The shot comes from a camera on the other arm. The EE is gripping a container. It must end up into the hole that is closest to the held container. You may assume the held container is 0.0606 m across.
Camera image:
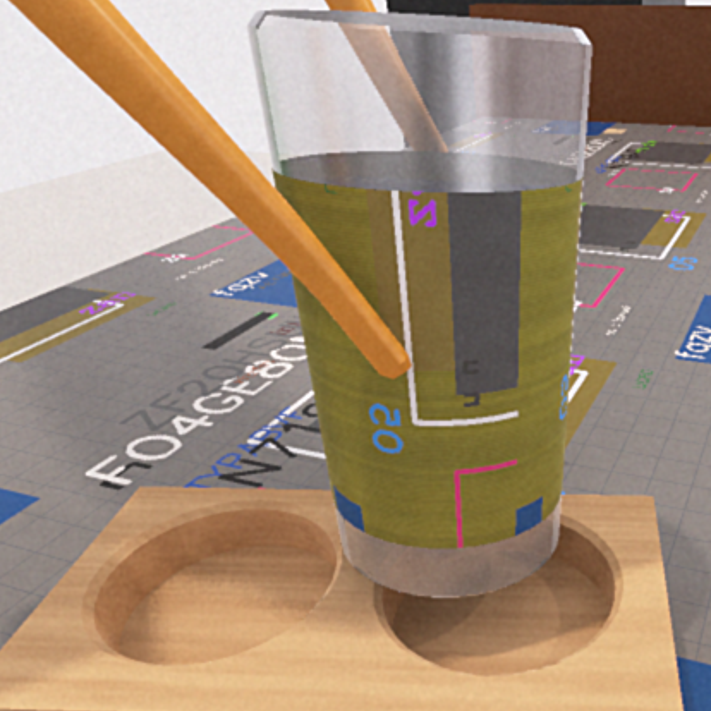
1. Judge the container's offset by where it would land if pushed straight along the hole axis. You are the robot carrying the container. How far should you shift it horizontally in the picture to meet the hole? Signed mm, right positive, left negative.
+11.6 mm
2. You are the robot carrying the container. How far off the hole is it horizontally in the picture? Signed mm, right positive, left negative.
-11.6 mm
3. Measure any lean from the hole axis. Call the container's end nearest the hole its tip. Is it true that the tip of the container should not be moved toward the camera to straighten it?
Yes
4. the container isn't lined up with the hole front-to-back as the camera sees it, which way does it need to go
forward, toward the camera
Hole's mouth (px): (499, 578)
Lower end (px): (452, 534)
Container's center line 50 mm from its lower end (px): (442, 359)
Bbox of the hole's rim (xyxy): [381, 509, 615, 668]
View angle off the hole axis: 47 degrees
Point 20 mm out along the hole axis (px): (494, 519)
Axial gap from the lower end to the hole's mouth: 2.8 mm
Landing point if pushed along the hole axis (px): (453, 541)
